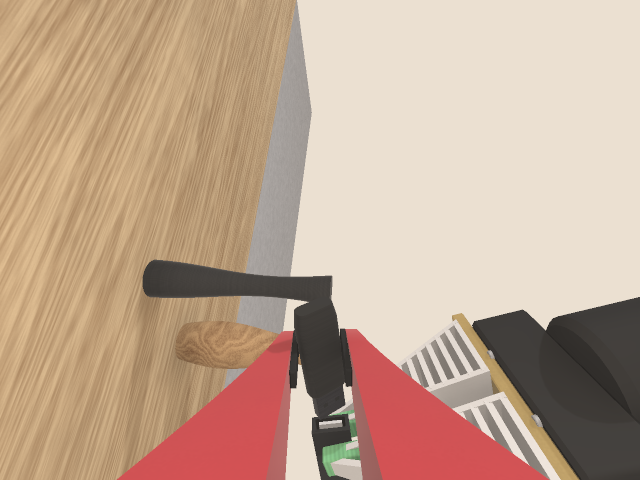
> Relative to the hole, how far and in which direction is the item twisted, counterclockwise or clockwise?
It's twisted 30° counterclockwise.
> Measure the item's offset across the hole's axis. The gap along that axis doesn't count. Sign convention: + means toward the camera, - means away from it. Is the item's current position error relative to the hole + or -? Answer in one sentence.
The error is +.
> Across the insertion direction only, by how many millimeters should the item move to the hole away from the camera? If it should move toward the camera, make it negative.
+1.6 mm
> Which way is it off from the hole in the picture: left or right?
Right
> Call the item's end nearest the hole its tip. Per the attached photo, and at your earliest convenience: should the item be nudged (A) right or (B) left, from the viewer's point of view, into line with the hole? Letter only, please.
B
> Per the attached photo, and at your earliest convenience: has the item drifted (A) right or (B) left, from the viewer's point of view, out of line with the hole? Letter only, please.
A
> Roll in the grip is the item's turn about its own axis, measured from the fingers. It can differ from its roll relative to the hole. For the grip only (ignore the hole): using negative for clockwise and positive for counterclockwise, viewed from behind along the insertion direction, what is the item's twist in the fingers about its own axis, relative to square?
29°
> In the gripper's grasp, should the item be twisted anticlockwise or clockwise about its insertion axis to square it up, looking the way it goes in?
Clockwise
